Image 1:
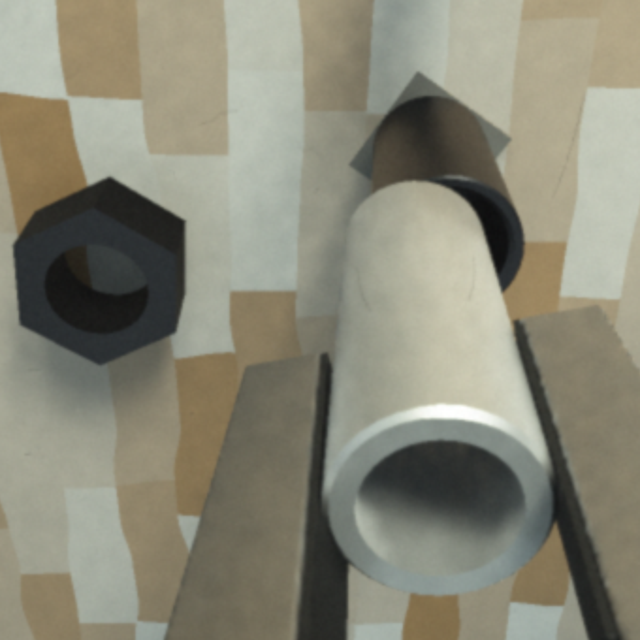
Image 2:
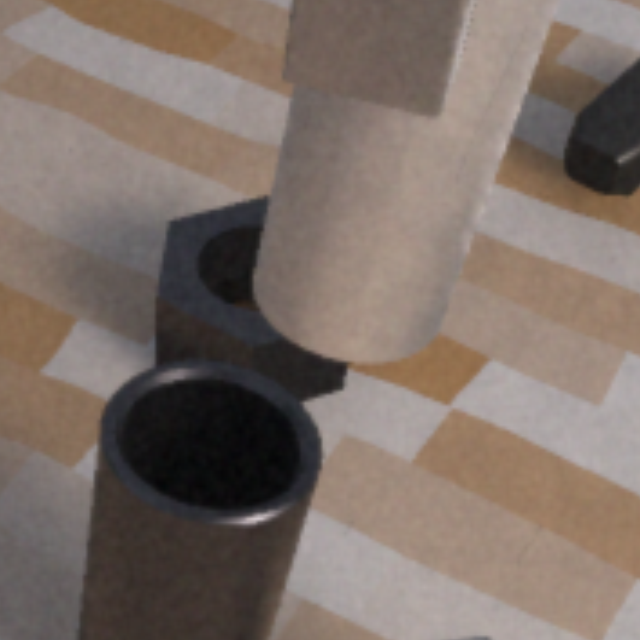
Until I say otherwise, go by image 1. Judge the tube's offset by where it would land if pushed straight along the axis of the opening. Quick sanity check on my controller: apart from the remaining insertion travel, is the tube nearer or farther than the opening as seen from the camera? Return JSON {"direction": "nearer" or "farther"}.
{"direction": "nearer"}

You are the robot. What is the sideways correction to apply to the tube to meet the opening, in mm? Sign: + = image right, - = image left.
+5 mm
